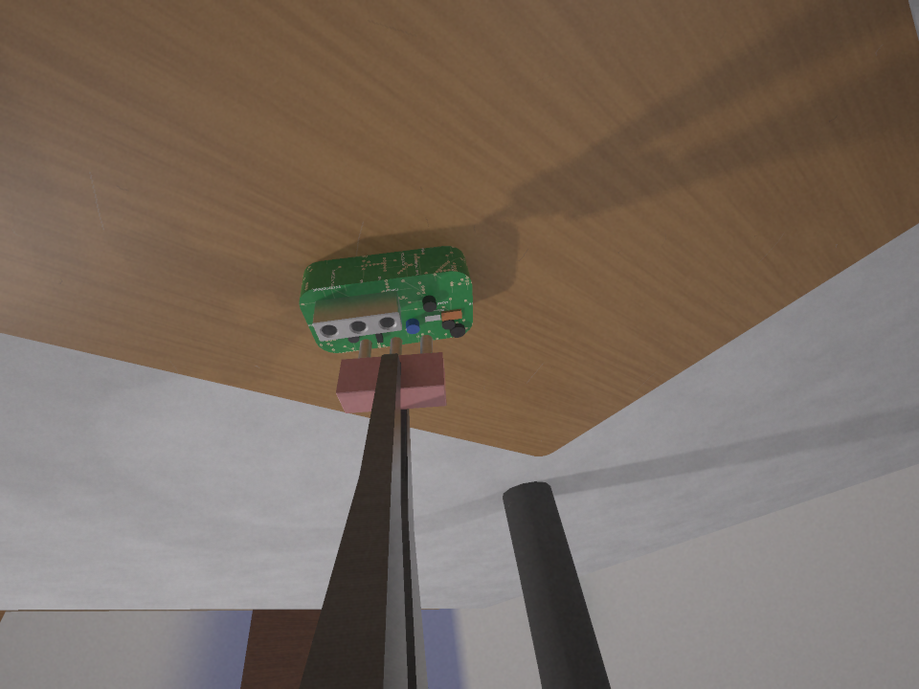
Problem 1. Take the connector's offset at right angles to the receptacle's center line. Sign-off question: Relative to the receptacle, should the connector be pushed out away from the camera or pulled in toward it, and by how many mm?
Out away from the camera, 3.3 mm
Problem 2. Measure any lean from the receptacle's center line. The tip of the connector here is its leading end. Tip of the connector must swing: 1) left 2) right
1
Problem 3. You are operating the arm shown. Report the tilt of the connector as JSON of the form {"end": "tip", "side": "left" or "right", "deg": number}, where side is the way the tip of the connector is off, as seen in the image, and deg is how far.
{"end": "tip", "side": "right", "deg": 5}
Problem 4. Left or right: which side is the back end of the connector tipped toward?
Left
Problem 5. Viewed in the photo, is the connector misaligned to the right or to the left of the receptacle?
Right
